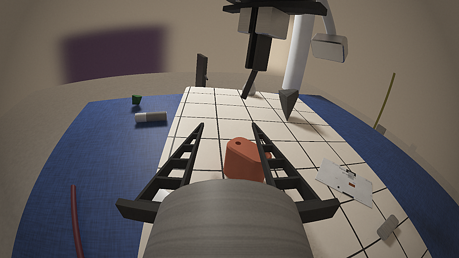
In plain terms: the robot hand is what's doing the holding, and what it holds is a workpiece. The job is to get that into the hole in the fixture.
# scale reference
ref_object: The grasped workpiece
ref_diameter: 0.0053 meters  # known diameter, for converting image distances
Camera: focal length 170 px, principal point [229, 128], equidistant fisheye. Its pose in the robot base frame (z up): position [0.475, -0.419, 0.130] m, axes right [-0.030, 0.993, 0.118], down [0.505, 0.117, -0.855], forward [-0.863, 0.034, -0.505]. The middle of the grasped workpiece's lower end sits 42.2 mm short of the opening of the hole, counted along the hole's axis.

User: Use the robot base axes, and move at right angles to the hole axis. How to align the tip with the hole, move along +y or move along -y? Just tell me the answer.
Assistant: +y

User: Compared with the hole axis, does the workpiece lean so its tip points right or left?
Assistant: Left

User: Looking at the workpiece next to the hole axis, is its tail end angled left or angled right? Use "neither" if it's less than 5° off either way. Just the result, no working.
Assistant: Right

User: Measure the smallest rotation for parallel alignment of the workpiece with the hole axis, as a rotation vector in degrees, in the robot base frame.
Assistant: [16, 15, 0]

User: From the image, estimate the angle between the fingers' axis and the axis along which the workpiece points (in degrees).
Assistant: 20

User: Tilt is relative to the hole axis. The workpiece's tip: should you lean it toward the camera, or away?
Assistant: away

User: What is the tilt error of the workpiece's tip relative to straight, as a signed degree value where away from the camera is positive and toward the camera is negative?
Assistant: -16°

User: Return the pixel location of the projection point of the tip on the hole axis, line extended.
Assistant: [245, 101]

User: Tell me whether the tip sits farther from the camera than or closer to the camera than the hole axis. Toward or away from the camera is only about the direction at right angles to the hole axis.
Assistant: Farther

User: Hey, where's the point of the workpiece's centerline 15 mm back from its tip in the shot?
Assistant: [249, 82]

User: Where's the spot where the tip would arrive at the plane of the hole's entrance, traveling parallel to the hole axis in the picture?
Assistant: [236, 138]

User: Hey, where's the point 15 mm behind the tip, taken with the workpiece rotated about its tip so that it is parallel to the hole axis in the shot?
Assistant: [245, 82]

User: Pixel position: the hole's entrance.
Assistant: [238, 143]

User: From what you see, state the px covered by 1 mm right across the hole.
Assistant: 1.1

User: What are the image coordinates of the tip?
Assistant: [243, 98]

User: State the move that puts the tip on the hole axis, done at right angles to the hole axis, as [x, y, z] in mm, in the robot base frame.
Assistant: [7.1, 1.7, 0.0]
